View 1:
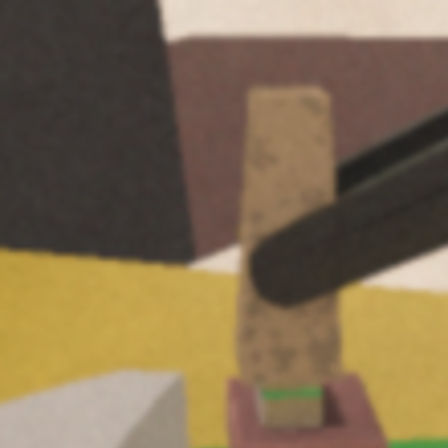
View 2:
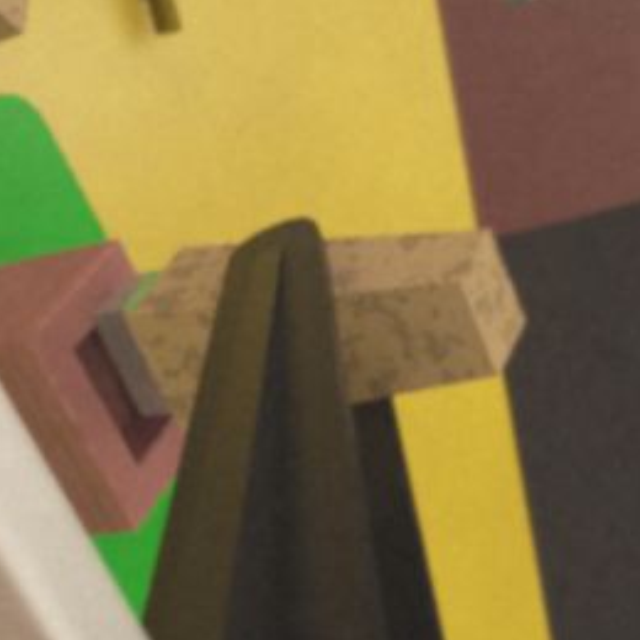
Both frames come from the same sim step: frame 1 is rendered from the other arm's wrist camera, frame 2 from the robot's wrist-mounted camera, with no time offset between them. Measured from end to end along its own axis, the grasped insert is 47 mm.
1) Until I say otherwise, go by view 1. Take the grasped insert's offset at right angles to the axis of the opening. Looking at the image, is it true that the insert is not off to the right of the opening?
Yes
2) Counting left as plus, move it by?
-2.5 mm
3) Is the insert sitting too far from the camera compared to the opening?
No
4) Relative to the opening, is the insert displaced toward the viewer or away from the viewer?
Toward the viewer
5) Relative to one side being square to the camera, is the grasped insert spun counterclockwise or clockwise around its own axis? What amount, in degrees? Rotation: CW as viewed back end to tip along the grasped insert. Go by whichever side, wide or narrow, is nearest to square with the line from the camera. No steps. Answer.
6 degrees counterclockwise
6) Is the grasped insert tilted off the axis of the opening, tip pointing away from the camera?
No
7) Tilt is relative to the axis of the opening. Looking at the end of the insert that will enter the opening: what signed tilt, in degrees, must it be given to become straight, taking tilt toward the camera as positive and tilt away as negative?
-3°
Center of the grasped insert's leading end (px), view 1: [286, 412]
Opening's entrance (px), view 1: [303, 406]
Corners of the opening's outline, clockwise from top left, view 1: [263, 387], [330, 384], [345, 426], [273, 429]
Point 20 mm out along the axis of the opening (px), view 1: [304, 279]
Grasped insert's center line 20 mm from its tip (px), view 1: [287, 281]
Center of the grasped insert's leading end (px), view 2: [132, 345]
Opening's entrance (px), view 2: [129, 381]
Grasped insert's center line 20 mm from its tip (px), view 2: [272, 328]
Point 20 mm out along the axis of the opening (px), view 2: [267, 359]
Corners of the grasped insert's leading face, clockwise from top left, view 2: [124, 278], [170, 372], [140, 413], [91, 316]
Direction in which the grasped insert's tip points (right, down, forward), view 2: [-0.84, 0.16, 0.52]
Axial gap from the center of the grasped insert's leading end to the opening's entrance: 0.5 mm
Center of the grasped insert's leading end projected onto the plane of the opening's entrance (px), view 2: [129, 346]
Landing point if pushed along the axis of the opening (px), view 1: [286, 415]
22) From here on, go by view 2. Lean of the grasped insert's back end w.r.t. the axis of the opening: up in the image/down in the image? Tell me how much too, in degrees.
2 degrees down
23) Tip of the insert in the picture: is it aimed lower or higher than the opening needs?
higher
